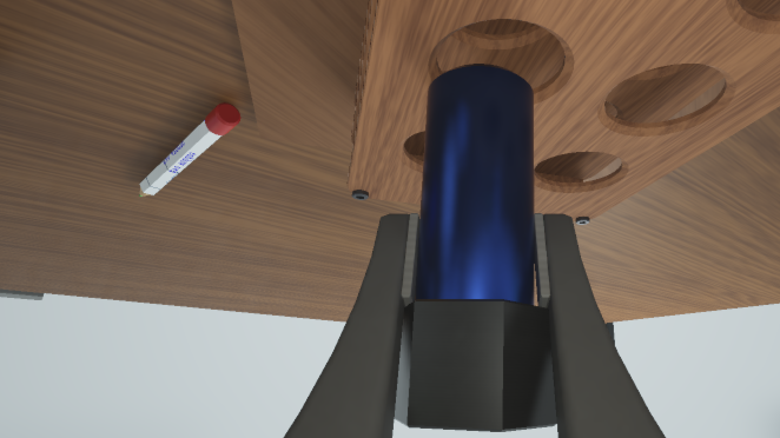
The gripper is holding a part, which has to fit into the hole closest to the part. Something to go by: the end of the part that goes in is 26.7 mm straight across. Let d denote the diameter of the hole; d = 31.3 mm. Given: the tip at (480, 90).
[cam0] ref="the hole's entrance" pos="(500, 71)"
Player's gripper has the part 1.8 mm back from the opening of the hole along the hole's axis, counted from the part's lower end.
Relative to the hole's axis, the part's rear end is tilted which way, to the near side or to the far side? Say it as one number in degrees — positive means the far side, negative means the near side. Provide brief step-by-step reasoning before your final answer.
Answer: If it were straight, the part would be seen about 56° from end-on
It's seen about 58° from end-on
Its rear end leans 58 - 56 = 2° to the far side, so its tip points to the near side
=> 2

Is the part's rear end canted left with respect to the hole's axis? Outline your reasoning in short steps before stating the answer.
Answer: Tip at (480, 90)
50 mm back along its center line: (475, 286)
If it were straight, that would be at (480, 284)
The difference has a component of 6.0 px left
At about 4.45 px/mm, that's 6.0 / 4.45 = 1.3 mm
Its rear end leans asin(1.3 / 50) = 1° that way, so its tip points right
=> Yes

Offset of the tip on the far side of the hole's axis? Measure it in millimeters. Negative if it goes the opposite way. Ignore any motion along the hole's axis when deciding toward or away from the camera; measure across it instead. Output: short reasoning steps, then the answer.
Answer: Tip at (480, 90), hole at (500, 71)
Gap along the axis ≈ 1.8 mm
Pushed straight in, it lands at (480, 84)
Its miss has a component of 13.5 px to the far side
Scale that way ≈ 2.44 px/mm
Offset = 13.5 / 2.44 = 5.5 mm
=> 5.5

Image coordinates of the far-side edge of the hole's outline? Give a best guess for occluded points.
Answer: (499, 106)

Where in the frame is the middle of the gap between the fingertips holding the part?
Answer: (476, 220)

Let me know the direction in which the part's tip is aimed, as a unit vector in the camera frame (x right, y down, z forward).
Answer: [0.03, -0.96, 0.27]

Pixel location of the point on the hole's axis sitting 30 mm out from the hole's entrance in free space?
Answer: (502, 184)

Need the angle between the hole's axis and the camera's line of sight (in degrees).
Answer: 54 degrees

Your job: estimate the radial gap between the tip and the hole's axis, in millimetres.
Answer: 7.4 mm
